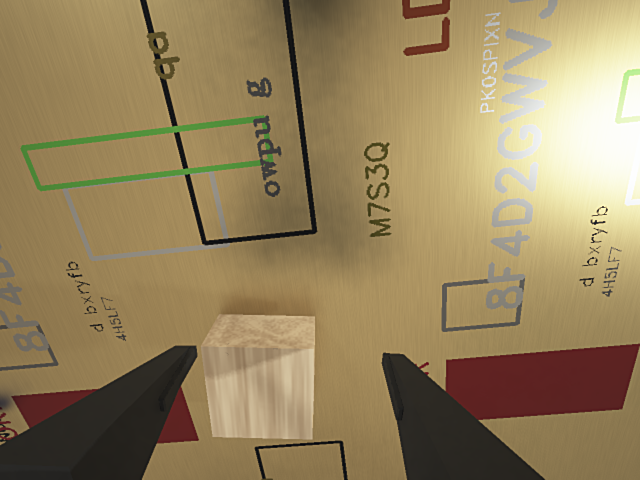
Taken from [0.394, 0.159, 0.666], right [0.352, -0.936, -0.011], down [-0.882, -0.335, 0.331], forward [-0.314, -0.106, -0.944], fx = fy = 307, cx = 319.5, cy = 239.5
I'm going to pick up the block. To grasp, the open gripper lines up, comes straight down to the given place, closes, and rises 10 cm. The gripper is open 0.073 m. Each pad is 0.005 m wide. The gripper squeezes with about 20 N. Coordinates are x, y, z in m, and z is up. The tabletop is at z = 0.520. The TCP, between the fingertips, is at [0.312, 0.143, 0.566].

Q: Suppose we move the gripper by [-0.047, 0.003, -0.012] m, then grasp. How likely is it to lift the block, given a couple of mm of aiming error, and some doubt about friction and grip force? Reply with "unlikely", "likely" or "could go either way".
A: unlikely
